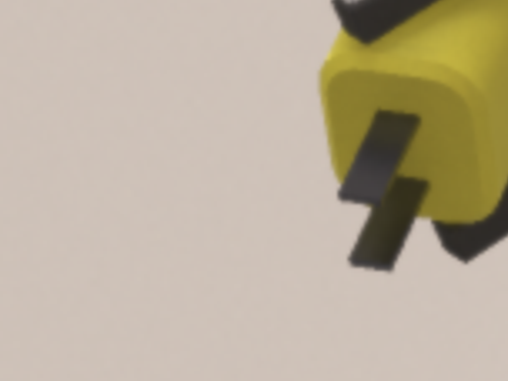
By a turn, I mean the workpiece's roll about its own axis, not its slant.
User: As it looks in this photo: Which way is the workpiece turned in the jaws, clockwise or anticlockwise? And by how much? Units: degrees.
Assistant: 17° clockwise

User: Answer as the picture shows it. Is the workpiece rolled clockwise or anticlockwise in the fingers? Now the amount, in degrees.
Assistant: 17° clockwise

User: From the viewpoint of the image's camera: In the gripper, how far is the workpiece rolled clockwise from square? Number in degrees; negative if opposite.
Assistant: 17
